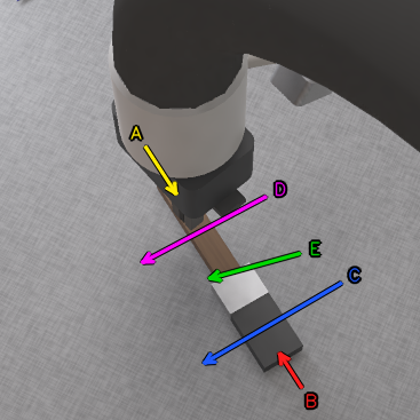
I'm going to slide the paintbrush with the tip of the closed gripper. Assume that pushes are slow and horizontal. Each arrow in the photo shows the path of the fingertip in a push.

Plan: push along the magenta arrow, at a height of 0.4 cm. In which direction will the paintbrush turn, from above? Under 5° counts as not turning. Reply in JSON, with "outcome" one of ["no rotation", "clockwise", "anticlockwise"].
{"outcome": "anticlockwise"}

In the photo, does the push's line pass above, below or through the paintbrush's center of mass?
Above it

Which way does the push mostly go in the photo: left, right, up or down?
left

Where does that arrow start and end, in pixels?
From (265, 196) to (143, 261)
